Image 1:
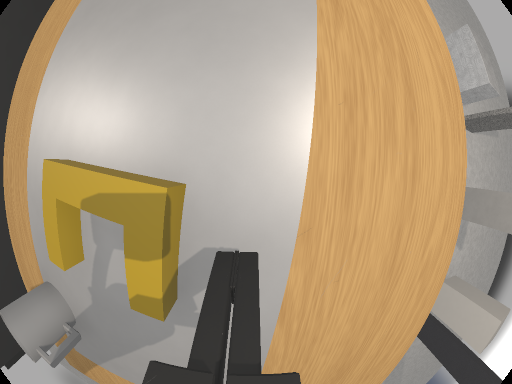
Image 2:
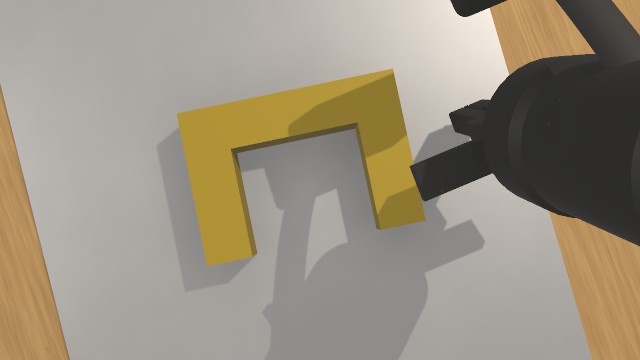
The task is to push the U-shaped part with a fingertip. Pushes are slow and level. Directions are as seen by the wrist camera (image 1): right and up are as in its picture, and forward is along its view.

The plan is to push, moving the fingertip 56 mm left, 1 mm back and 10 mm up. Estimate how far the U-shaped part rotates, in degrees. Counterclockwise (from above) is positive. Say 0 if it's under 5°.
0
